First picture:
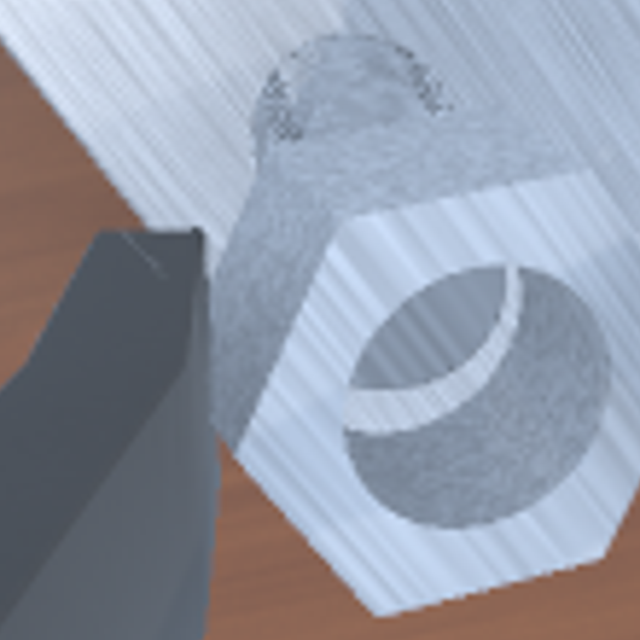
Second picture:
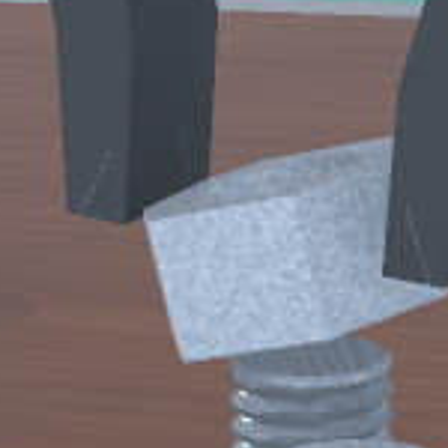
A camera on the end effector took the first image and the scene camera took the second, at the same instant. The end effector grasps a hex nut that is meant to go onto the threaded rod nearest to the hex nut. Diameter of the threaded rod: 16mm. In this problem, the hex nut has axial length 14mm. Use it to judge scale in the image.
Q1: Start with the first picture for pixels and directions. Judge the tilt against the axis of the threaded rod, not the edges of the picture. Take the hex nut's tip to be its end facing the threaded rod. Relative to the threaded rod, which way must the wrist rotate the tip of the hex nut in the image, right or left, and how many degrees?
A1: Right, 14 degrees

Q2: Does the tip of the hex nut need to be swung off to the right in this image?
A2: Yes.

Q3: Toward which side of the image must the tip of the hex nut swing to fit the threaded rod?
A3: Right
